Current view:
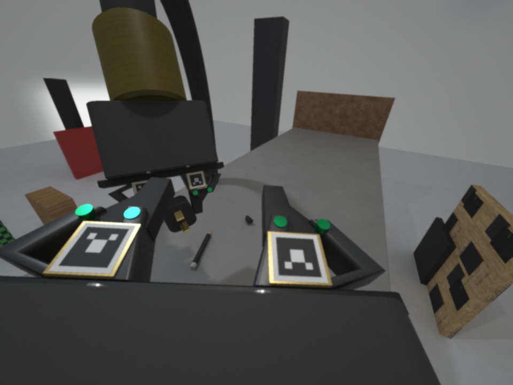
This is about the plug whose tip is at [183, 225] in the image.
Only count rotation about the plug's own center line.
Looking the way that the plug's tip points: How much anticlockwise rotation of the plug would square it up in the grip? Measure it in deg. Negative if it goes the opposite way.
+13
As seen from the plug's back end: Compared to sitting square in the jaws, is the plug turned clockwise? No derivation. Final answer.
Yes
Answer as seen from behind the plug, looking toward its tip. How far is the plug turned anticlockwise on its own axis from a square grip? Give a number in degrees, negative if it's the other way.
-13
